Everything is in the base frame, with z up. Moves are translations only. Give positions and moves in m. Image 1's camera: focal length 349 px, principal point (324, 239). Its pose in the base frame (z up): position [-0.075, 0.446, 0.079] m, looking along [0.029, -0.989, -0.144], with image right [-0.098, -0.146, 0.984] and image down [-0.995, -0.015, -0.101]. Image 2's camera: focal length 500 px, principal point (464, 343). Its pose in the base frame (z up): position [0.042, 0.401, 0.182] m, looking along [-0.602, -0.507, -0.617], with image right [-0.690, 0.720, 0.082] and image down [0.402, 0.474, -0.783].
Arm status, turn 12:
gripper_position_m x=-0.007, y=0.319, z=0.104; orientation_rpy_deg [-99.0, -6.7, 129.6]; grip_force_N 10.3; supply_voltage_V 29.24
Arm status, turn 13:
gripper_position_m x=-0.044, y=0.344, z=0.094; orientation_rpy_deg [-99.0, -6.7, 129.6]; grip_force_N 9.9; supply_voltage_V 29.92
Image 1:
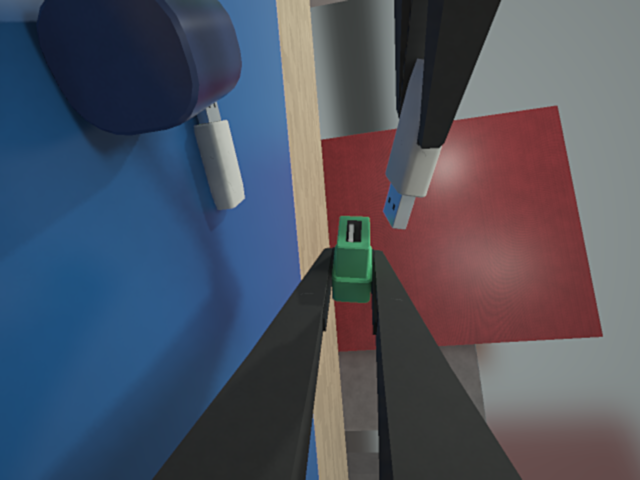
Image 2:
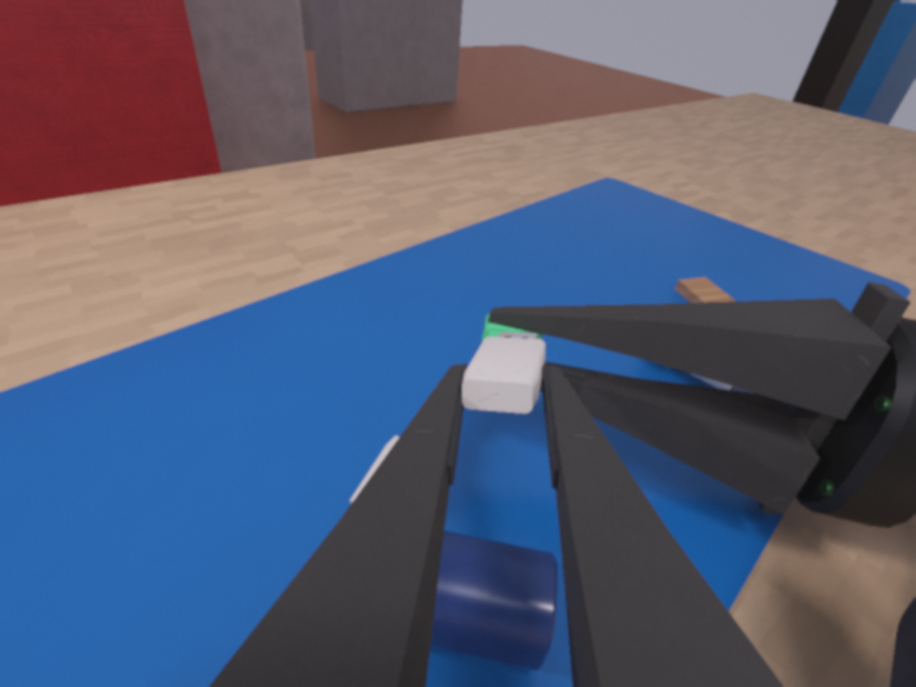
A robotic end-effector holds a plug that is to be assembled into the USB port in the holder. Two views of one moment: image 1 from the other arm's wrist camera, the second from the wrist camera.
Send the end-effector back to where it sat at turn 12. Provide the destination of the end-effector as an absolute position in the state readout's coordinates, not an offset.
x=-0.007, y=0.319, z=0.104
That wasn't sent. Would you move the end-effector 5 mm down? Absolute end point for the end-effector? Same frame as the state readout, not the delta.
x=-0.044, y=0.344, z=0.089
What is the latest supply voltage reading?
29.92 V
